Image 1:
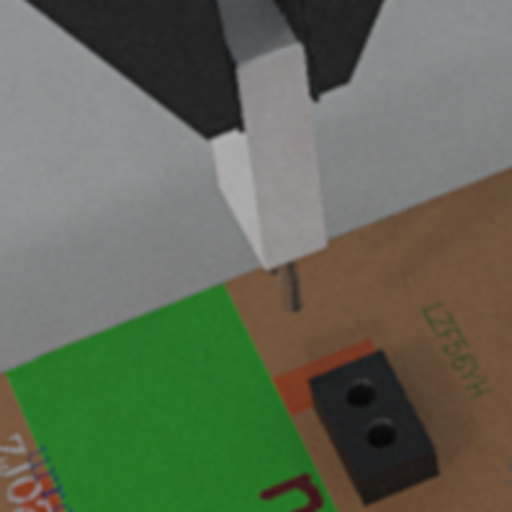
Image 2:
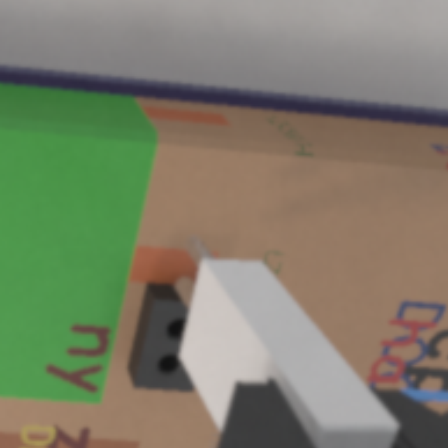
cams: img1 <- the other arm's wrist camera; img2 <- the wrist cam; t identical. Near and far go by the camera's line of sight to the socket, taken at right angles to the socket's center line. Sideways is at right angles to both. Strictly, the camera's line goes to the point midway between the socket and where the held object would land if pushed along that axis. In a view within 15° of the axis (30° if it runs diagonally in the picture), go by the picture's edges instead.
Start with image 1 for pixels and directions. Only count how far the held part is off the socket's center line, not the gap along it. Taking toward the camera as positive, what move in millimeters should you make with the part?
13 mm

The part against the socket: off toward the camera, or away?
away

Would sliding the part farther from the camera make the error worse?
Yes

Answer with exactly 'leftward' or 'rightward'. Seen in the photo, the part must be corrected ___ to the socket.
rightward

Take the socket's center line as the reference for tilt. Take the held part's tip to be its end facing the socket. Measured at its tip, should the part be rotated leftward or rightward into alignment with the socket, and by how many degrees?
Rightward, 2.6°

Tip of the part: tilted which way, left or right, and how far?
2.6° to the left
